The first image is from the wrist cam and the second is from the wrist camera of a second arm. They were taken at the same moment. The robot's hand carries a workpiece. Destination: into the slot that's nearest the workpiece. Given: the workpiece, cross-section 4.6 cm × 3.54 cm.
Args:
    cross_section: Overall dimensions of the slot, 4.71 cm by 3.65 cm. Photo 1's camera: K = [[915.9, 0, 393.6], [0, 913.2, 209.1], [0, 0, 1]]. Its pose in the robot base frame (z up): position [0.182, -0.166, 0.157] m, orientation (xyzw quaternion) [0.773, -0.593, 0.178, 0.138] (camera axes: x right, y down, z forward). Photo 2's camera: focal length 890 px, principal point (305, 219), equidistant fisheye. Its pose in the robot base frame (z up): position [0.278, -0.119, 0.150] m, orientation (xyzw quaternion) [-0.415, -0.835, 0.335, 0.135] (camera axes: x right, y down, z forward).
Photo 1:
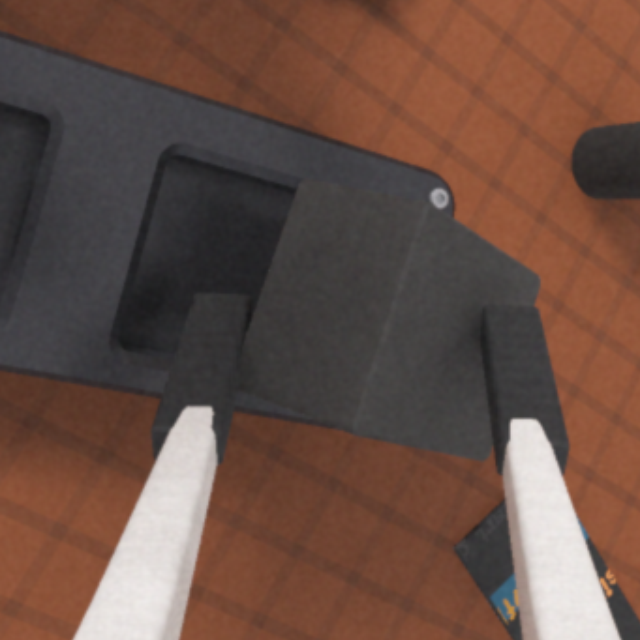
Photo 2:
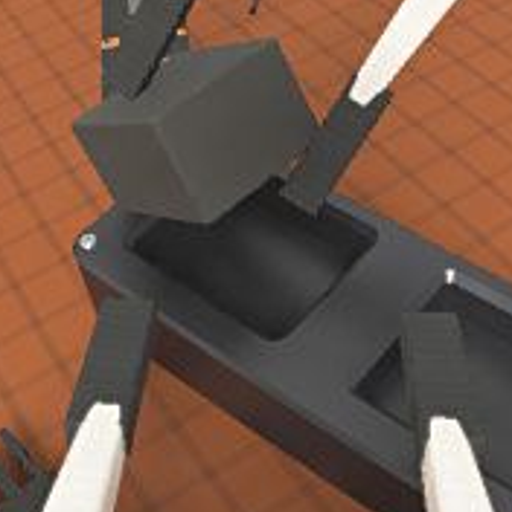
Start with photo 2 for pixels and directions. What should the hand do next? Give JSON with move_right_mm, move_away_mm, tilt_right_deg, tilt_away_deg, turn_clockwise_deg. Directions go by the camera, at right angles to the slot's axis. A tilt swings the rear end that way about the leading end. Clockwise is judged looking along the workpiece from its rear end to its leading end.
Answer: {"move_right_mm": 5.1, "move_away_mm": -9.2, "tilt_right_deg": 18, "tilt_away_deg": -25, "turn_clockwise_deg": -6}
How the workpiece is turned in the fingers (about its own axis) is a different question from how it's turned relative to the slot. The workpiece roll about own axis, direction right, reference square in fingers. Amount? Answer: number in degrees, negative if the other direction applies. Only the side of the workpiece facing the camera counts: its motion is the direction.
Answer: -27
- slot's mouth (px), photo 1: (268, 279)
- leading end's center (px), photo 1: (342, 310)
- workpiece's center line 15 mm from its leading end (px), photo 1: (410, 330)
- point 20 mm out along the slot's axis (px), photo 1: (305, 287)
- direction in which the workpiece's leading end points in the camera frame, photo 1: [-0.81, -0.17, 0.56]
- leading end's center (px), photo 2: (215, 174)
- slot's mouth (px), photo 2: (248, 238)
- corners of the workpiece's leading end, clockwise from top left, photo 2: (119, 209), (220, 135), (324, 136), (209, 225)
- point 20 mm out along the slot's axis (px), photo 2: (239, 179)
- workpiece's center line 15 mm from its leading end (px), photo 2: (186, 120)
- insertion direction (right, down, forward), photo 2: [0.05, 0.67, 0.74]
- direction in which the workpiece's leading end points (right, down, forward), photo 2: [0.42, 0.82, 0.39]
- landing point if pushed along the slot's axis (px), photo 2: (222, 214)
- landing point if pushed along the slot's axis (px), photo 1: (314, 303)
